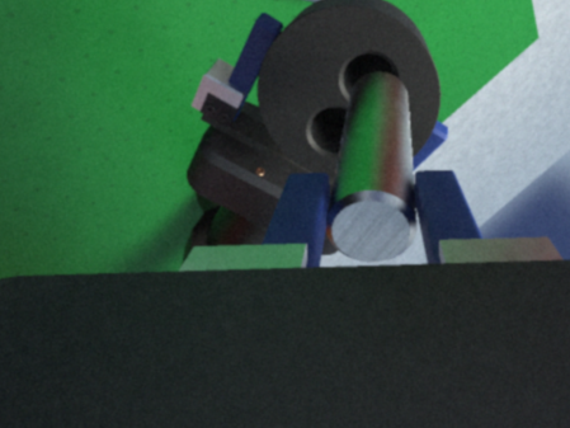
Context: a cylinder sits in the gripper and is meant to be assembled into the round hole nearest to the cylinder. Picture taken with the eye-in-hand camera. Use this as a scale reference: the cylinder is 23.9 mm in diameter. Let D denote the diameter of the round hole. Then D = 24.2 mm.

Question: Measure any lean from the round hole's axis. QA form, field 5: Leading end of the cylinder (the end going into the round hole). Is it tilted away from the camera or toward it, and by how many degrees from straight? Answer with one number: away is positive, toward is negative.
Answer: -5°
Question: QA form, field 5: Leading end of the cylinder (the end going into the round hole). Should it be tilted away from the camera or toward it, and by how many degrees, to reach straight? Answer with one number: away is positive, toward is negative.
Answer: 5°
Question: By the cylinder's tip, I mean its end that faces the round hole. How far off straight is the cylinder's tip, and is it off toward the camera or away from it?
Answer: 5°, toward the camera
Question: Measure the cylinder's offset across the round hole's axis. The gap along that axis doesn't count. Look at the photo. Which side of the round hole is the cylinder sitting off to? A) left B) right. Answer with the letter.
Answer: B
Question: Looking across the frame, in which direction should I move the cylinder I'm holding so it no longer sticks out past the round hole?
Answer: To the left.
